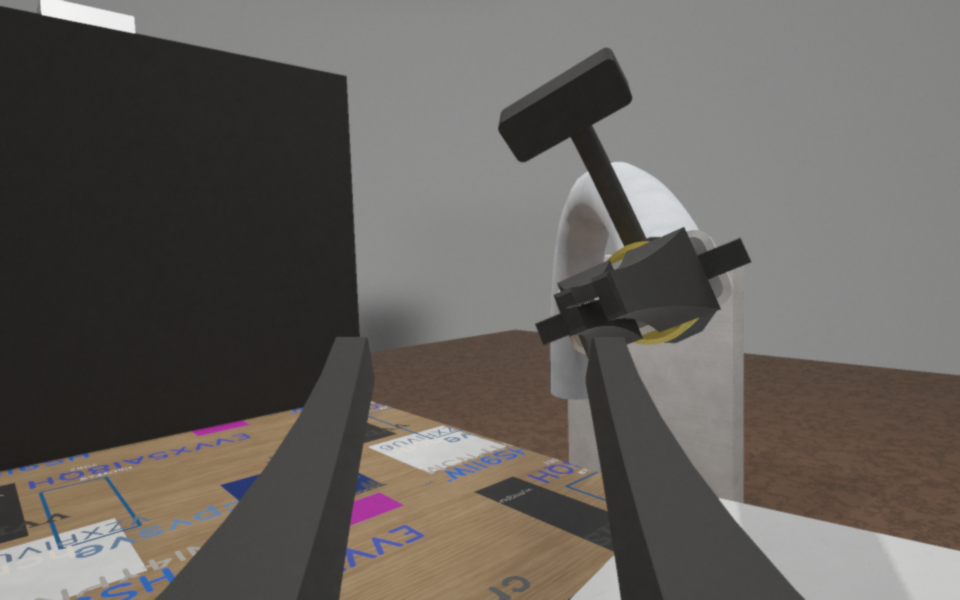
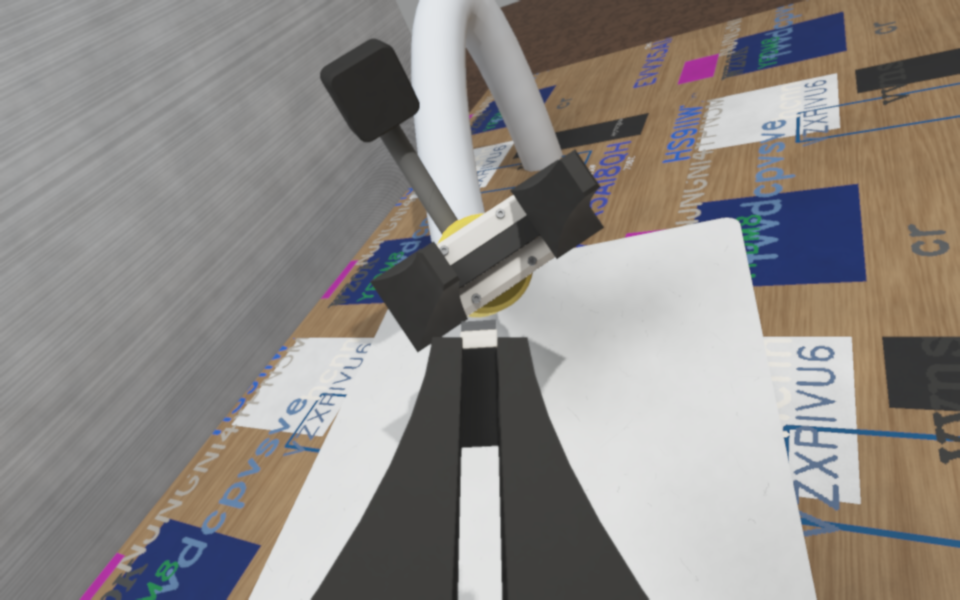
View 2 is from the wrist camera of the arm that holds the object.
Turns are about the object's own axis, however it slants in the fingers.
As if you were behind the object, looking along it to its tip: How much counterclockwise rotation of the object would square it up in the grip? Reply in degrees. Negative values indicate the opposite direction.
-5

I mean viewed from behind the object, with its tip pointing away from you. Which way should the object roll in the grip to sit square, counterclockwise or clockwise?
clockwise

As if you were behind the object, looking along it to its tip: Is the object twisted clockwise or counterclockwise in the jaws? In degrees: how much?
counterclockwise, 5 degrees

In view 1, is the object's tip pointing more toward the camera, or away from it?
toward

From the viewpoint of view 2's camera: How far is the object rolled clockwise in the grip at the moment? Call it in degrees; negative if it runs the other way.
-5
